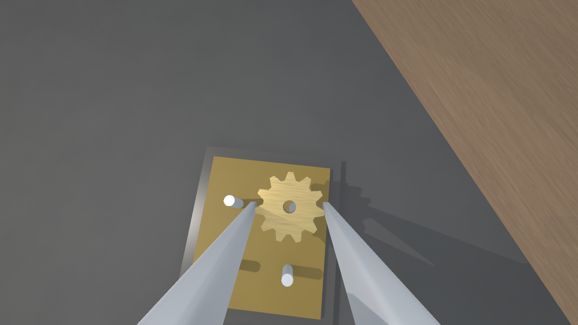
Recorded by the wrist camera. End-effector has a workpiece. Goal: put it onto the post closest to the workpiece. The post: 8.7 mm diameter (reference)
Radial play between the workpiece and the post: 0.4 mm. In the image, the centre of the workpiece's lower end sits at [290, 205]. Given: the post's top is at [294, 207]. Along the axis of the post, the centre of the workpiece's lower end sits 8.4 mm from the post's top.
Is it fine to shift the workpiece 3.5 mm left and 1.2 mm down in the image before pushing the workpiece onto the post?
Not yet. That move goes the wrong way. Swing the workpiece's upper end 3 deg right and 8 deg up in the image, pivoting on its bottom. Move the workpiece 3.5 mm right and 1.2 mm down in the image. Then slide it straight on.
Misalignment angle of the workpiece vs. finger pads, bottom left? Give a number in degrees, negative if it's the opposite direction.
-3
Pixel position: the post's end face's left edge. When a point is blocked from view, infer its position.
[289, 207]
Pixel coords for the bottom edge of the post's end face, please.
[294, 213]
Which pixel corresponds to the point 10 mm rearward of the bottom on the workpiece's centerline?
[289, 206]
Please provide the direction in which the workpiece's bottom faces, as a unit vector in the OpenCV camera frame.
[0.05, 0.11, 0.99]
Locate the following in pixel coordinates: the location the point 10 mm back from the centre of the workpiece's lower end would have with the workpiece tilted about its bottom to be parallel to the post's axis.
[290, 204]
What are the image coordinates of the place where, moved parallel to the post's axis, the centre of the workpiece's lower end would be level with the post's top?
[290, 206]
